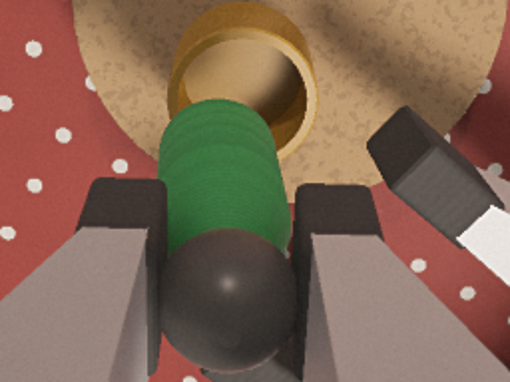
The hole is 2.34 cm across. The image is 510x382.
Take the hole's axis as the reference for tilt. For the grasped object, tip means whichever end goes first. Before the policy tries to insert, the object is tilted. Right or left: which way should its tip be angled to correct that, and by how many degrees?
Right, 3 degrees
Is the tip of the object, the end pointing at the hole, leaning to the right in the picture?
No
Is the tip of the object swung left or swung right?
It's swung left.
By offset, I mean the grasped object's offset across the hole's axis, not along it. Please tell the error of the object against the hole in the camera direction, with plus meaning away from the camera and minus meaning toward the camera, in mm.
+2 mm
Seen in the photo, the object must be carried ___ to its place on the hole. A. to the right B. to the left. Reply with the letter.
A
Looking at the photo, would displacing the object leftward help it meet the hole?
No
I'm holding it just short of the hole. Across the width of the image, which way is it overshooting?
To the left.
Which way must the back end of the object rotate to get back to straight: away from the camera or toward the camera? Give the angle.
Away from the camera, 2°
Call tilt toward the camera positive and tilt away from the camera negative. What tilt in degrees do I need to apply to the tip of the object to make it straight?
+2°
